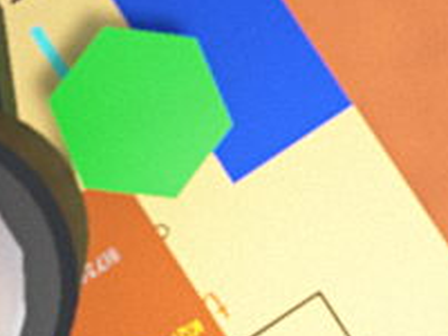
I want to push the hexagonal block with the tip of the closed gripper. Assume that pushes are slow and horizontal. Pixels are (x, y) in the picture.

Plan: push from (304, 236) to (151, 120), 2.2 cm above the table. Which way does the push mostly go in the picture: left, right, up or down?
left

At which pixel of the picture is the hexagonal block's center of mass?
(139, 111)

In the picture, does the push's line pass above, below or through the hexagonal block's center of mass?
Through it

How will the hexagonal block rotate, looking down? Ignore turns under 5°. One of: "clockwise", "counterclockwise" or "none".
none
